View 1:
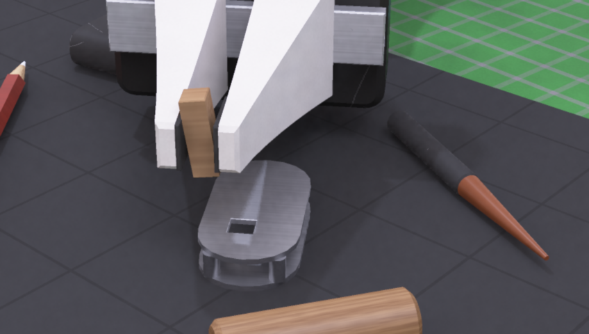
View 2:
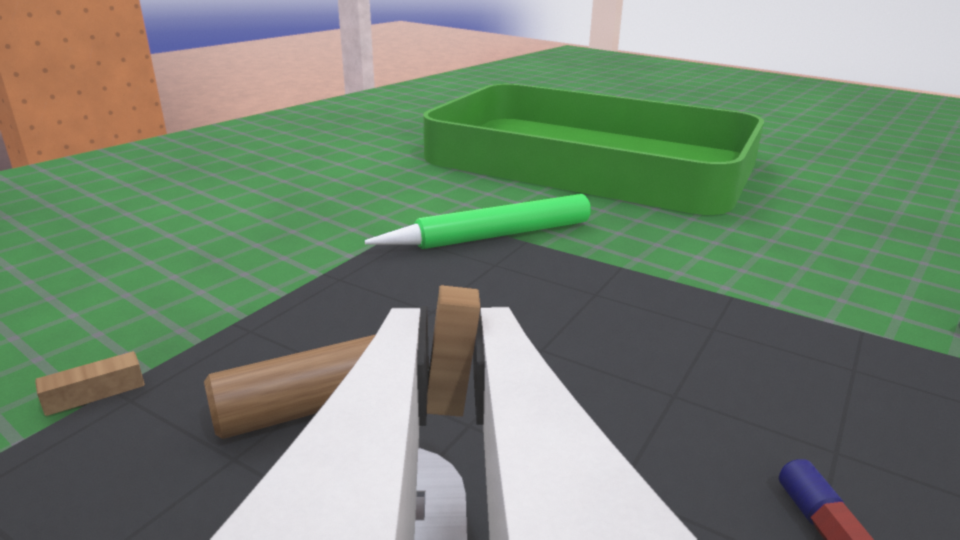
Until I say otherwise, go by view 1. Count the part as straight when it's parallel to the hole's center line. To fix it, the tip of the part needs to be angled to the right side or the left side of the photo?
It needs to be angled to the left side.
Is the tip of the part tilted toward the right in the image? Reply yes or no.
yes
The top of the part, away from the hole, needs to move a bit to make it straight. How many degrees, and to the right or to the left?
8° to the right
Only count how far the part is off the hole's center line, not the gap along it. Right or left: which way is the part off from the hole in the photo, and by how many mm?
Left, 9.1 mm
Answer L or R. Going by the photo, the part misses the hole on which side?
L
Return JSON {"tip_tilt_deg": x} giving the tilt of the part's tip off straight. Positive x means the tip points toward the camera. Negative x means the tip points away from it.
{"tip_tilt_deg": -2}
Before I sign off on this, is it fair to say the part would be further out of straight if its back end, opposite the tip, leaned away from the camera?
No
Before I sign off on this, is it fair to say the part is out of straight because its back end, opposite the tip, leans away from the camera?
No
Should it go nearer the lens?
No
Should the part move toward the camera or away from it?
away
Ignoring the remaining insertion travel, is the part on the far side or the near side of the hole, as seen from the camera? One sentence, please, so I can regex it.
It is on the near side.
